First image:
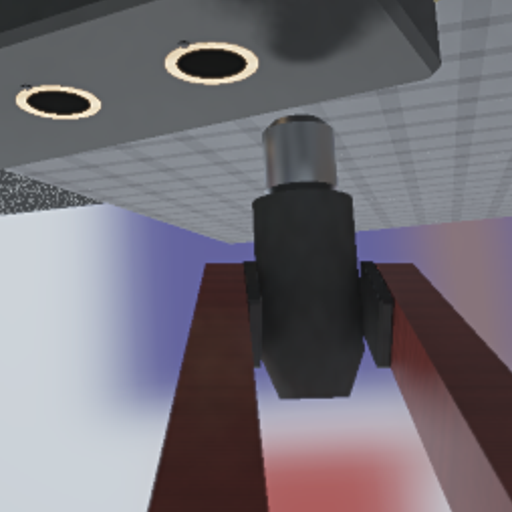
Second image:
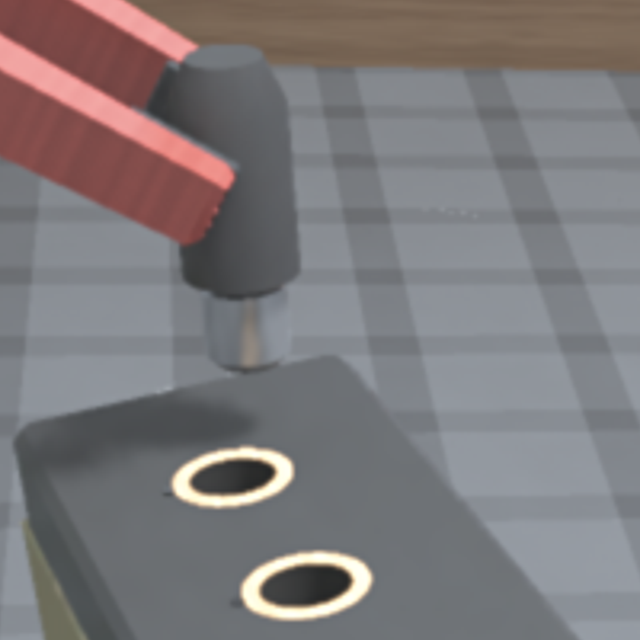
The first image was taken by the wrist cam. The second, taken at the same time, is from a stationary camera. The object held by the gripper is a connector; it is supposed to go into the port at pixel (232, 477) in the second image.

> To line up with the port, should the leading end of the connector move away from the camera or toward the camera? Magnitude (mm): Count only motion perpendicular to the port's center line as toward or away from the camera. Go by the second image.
toward, 14.1 mm

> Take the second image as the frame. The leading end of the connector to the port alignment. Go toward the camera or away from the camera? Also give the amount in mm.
toward, 14.1 mm

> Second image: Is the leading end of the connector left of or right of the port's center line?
right

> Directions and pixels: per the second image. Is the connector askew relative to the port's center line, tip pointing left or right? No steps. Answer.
left

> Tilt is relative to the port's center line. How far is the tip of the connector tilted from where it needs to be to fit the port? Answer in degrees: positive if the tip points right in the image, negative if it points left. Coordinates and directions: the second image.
-2.9°
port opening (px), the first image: [211, 64]
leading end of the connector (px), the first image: [297, 122]
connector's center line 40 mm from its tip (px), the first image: [311, 360]
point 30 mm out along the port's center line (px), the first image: [211, 228]
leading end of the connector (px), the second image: [249, 361]
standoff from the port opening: 11.1 mm
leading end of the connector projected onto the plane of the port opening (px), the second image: [259, 429]
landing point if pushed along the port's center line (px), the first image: [294, 64]
